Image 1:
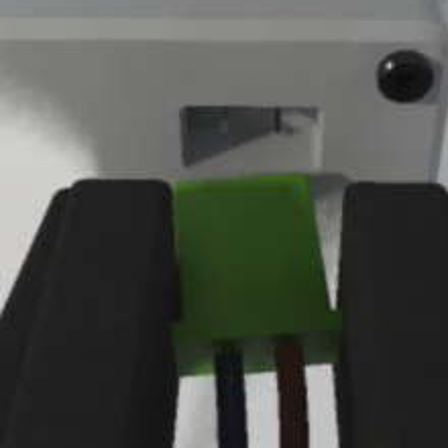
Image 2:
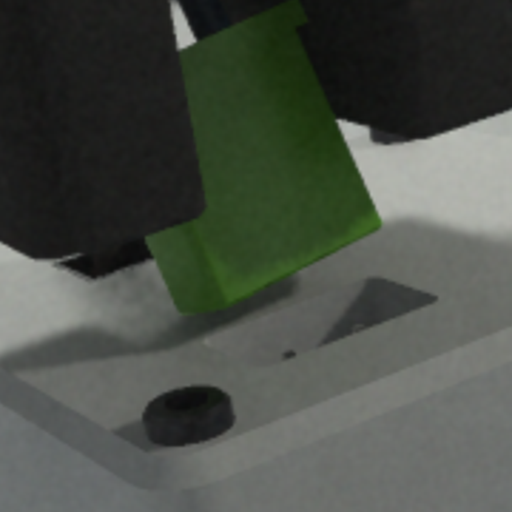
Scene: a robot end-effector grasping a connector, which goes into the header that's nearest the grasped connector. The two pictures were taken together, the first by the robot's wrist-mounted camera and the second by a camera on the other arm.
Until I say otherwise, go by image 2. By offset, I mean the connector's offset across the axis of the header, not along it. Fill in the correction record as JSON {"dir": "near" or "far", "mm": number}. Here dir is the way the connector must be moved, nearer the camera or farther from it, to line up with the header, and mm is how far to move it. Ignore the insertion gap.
{"dir": "near", "mm": 6.3}

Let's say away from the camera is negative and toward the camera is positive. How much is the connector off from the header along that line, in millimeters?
-6.3 mm

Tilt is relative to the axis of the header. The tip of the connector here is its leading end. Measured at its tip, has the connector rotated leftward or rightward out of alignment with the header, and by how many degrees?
Rightward, 14°

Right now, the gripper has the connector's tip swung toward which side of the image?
Right

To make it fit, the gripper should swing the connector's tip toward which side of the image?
Left

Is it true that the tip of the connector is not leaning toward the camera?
No

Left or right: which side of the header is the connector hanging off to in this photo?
left
